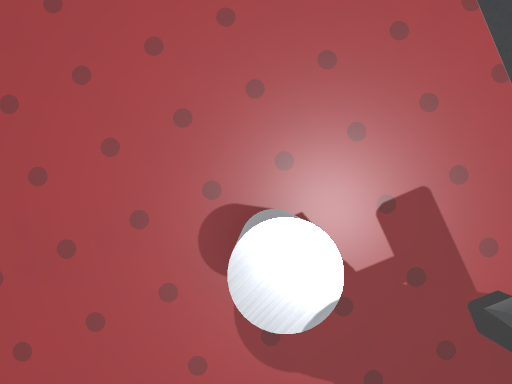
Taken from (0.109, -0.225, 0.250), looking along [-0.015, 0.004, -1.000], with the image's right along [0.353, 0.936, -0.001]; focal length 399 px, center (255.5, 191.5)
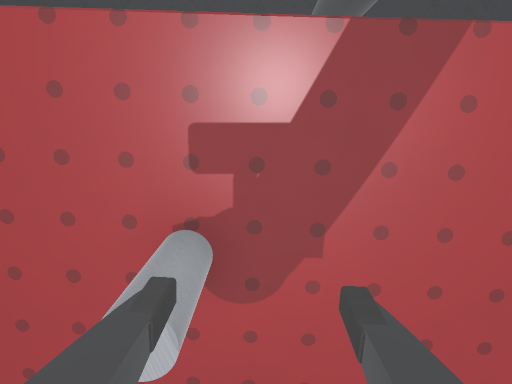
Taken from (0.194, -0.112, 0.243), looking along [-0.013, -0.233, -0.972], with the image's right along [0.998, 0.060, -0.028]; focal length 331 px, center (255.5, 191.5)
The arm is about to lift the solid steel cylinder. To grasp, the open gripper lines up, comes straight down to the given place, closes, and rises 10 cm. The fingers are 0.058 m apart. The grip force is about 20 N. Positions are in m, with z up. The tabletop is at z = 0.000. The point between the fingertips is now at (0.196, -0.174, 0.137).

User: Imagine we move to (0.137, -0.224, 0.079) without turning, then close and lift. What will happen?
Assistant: It's held firmly, and lifts cleanly.

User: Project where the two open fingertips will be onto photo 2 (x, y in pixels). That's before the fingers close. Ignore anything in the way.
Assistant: (100, 309) and (202, 314)

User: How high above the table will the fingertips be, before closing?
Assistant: 0.079 m

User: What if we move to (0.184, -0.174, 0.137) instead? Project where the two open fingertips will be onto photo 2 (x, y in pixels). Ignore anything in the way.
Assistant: (144, 288) and (306, 296)

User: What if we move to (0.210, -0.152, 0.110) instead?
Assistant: (227, 211) and (366, 217)
